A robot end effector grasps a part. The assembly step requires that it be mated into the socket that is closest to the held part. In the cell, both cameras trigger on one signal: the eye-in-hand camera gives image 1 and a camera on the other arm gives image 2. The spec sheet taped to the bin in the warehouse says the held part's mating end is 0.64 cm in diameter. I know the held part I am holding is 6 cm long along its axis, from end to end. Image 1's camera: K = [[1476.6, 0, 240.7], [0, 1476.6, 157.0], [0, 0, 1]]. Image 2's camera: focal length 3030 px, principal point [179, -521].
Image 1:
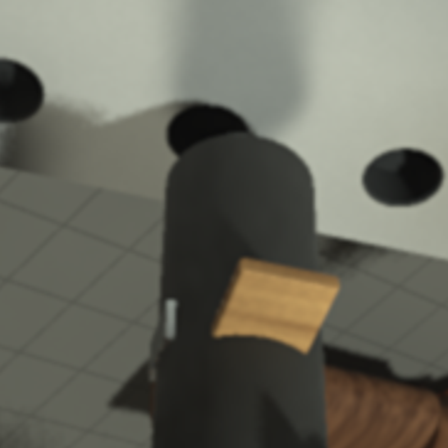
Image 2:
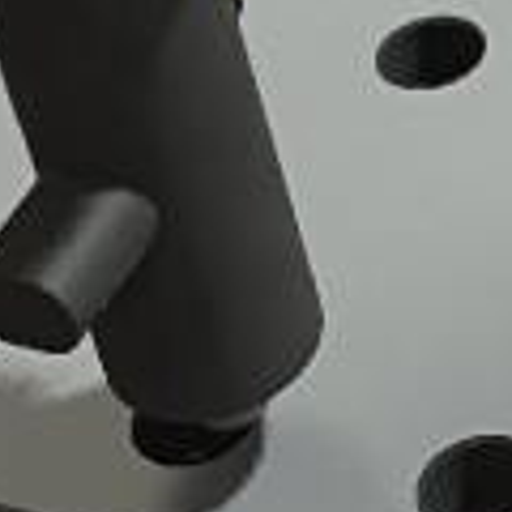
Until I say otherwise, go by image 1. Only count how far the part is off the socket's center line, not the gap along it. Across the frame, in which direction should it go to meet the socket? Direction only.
left
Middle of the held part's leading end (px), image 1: [240, 153]
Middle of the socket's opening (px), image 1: [207, 135]
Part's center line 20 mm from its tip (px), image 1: [239, 313]
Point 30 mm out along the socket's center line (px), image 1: [201, 384]
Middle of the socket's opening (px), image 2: [192, 417]
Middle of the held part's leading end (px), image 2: [231, 396]
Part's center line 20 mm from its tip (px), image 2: [151, 144]
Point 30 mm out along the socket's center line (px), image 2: [68, 36]
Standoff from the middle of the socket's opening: 2 mm
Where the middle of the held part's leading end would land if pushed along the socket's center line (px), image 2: [239, 421]
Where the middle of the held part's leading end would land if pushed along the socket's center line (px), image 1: [240, 138]
